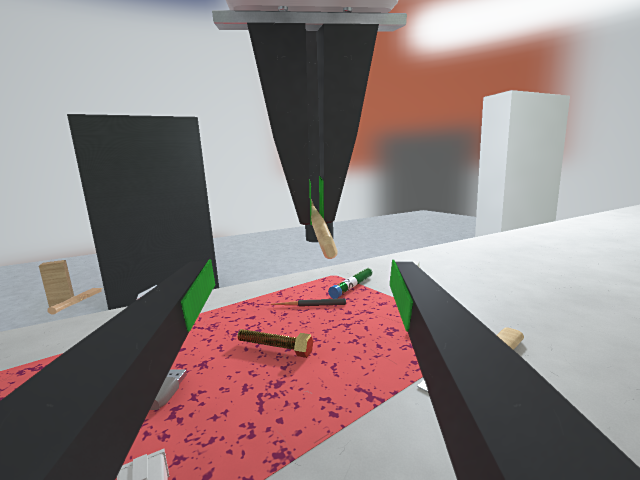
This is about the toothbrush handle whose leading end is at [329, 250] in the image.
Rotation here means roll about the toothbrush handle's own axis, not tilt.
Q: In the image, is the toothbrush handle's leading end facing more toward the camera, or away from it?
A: toward

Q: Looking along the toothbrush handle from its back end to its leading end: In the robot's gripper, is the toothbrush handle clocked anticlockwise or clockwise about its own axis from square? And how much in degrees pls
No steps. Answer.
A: clockwise, 19.2°

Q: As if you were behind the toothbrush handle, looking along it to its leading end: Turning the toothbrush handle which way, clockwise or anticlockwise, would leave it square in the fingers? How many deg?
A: anticlockwise, 19.2°

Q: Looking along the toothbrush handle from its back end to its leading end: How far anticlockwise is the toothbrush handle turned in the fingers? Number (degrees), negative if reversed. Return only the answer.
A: -19.2

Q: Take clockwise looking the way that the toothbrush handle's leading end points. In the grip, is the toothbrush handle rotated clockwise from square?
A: yes
